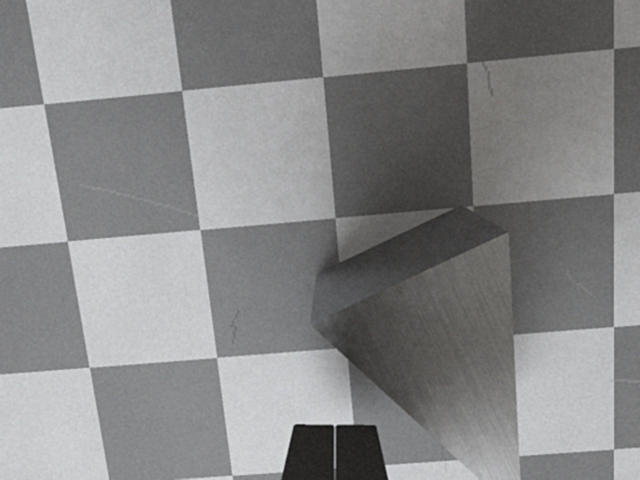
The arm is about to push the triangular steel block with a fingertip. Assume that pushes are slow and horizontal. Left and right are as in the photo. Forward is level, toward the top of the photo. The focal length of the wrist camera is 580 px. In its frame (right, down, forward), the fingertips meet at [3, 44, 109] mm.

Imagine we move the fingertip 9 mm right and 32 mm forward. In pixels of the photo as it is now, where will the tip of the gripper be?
[388, 311]

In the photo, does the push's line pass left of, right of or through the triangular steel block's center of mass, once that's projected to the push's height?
Left of it

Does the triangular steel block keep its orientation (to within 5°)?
No.
